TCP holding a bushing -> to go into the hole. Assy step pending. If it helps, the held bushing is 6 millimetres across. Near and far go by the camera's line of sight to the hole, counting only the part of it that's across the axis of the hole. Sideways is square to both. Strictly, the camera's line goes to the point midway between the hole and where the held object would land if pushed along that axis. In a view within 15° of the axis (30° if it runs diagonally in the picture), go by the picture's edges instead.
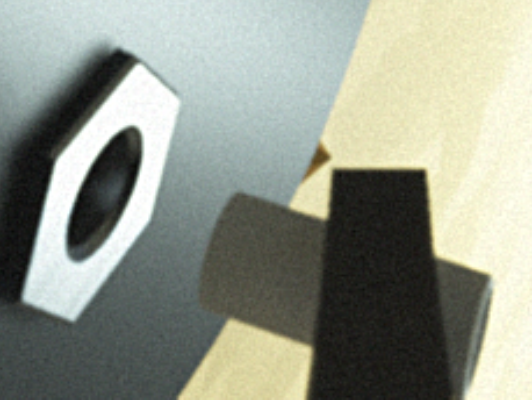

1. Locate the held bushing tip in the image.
(222, 249)
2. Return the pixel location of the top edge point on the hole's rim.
(132, 135)
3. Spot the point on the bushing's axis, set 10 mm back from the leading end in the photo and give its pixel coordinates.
(398, 309)
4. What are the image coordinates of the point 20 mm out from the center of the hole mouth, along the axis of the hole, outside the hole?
(435, 346)
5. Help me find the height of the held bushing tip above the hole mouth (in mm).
7.5
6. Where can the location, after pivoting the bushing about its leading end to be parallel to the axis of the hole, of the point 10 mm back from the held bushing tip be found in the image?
(390, 328)
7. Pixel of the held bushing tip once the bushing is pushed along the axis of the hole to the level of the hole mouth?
(106, 195)
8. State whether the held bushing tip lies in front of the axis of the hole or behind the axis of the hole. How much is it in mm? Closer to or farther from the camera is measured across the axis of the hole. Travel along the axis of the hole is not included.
0.2 mm behind
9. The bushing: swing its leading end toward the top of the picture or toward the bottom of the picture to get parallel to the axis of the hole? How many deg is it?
5.5° up
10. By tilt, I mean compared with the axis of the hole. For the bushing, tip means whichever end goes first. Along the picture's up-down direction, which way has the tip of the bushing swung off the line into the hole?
Downward
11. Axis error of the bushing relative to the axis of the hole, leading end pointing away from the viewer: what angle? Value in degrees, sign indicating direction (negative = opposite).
-3.1
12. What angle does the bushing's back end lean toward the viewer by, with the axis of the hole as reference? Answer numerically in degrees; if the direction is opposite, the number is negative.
-3.1
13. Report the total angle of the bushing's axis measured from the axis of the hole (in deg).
6.3
